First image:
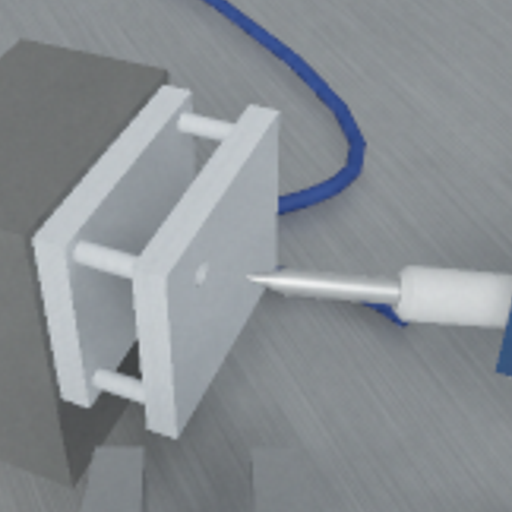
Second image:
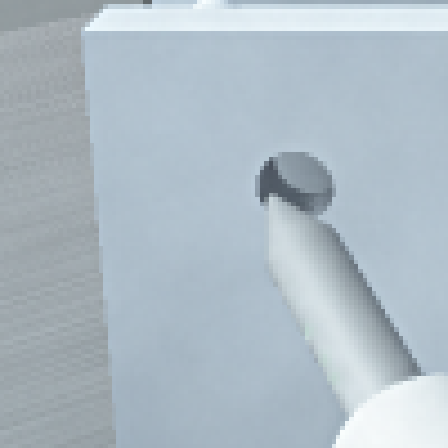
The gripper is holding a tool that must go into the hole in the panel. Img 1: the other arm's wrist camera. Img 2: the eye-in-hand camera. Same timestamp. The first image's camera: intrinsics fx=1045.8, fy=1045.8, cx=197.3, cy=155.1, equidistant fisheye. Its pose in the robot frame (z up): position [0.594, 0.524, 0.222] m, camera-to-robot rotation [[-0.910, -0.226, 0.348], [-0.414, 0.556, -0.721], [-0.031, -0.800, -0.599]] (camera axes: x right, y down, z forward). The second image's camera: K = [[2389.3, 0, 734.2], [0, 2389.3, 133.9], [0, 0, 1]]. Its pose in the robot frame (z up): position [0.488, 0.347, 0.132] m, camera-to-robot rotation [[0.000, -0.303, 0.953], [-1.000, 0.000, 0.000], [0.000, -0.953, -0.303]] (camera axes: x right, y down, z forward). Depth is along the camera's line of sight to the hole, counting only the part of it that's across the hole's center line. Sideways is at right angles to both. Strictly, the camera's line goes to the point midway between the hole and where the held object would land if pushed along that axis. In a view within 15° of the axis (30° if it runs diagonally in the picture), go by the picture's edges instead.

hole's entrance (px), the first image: x=200, y=274
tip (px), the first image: x=246, y=277
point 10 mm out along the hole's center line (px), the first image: x=245, y=287
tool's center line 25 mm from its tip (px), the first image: x=363, y=288
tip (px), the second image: x=272, y=199
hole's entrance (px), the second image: x=295, y=187
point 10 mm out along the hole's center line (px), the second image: x=271, y=231
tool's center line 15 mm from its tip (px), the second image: x=331, y=301
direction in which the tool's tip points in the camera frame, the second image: [-0.42, -0.45, 0.79]
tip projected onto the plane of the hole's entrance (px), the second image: x=296, y=156
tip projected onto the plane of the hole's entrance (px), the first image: x=201, y=264
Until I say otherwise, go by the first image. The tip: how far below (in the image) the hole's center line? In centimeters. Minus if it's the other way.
-0.20
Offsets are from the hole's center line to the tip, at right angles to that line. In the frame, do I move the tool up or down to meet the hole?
down
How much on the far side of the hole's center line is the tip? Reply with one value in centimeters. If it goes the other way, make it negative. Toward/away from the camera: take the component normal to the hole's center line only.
-0.17
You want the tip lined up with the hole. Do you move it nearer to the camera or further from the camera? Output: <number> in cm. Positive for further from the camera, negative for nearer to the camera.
0.17
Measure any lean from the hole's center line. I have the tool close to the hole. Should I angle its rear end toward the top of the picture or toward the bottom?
Bottom
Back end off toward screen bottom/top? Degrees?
Toward screen top, 10°
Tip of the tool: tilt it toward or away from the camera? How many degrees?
Away, 26°
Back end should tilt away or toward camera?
toward
